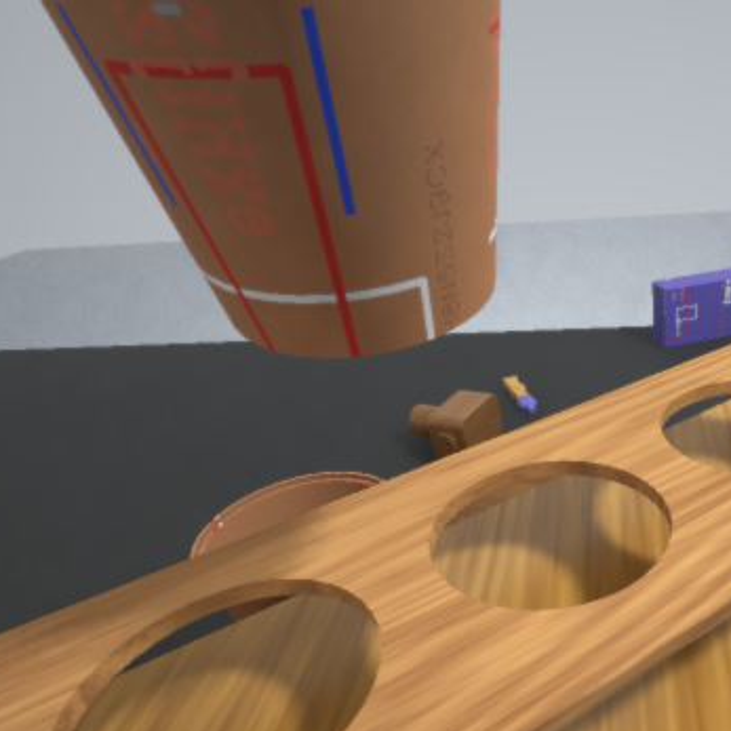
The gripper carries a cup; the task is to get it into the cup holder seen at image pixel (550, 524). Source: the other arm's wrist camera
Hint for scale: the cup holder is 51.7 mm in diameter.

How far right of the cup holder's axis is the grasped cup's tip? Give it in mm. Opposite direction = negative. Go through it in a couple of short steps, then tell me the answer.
Tip at (366, 286), cup holder at (550, 524)
Gap along the axis ≈ 53.9 mm
Pushed straight in, it lands at (433, 549)
Its miss has a component of 119.1 px left
Scale that way ≈ 4.81 px/mm
Offset = 119.1 / 4.81 = 24.8 mm
Final answer: -24.8

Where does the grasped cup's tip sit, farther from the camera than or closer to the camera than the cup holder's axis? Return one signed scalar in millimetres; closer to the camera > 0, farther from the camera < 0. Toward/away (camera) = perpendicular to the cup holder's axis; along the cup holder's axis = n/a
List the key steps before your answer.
Tip at (366, 286), cup holder at (550, 524)
Gap along the axis ≈ 53.9 mm
Pushed straight in, it lands at (433, 549)
Its miss has a component of 3.2 px closer to the camera
Scale that way ≈ 2.86 px/mm
Offset = 3.2 / 2.86 = 1.1 mm
Final answer: 1.1

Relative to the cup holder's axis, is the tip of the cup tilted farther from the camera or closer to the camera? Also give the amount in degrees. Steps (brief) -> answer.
If it were straight, the cup would be seen about 75° from end-on
It's seen about 65° from end-on
Its upper end leans 75 - 65 = 10° closer to the camera, so its tip points farther from the camera
Final answer: 10 degrees farther

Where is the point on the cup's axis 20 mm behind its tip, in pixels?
(330, 149)

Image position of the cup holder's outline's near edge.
(576, 606)

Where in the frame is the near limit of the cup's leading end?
(366, 355)

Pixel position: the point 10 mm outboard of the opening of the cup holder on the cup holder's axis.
(545, 485)

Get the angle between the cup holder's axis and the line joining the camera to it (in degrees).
53

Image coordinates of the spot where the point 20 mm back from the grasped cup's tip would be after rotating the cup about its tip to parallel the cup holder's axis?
(329, 143)

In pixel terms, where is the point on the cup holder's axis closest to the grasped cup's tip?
(519, 264)
